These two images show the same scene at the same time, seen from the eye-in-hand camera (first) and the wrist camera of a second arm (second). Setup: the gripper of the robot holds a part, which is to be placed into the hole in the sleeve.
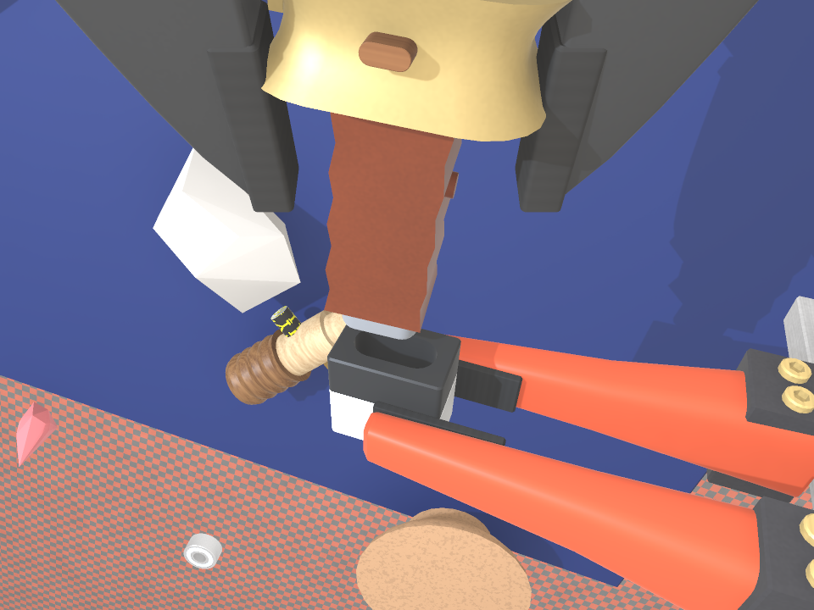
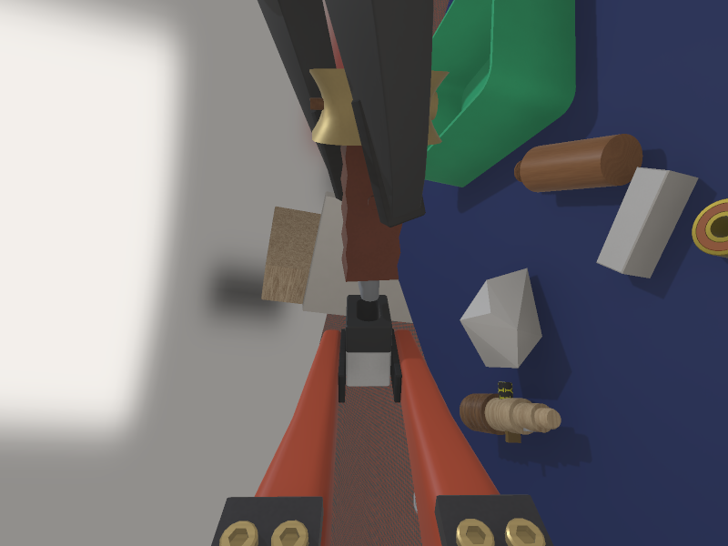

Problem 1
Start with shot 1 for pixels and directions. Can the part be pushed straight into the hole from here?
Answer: Not yet. Swing the part's rear end 4 degrees left, pivoting on its tip. Turn it 6 degrees clockwise, as seen from its rear end. Move the part 3.3 mm right and 1.2 mm towards the camera. Then slide it straight in.
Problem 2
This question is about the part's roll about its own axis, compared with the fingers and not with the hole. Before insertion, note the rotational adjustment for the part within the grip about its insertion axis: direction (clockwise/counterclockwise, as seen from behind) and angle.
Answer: Counterclockwise, 12°
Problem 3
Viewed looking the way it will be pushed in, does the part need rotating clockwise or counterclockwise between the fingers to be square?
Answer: counterclockwise
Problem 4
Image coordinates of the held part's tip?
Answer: (379, 323)
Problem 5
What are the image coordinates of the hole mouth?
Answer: (395, 347)
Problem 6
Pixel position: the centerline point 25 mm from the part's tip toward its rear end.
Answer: (391, 221)
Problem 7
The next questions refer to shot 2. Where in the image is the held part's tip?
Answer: (368, 291)
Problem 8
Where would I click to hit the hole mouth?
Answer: (367, 309)
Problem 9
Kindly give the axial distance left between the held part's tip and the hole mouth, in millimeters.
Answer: 5.4
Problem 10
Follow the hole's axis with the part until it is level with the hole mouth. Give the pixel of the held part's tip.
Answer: (367, 304)
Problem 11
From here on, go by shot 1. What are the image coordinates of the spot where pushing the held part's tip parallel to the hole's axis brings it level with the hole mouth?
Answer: (379, 343)
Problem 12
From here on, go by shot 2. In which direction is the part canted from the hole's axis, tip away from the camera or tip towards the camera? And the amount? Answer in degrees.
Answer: 4 degrees away
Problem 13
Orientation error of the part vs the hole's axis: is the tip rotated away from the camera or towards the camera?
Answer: Away
